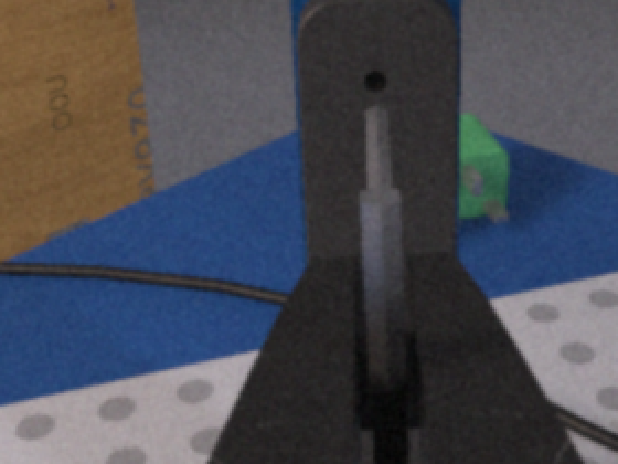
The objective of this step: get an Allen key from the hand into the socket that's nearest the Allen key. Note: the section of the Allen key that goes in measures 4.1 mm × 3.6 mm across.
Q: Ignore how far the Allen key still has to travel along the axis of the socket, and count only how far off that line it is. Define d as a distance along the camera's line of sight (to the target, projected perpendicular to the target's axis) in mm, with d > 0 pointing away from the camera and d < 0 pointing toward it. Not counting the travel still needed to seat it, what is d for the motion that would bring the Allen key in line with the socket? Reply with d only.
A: 3.2

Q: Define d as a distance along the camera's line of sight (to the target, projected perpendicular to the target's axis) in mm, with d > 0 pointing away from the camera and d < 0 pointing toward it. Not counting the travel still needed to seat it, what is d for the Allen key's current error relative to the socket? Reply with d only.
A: -3.2
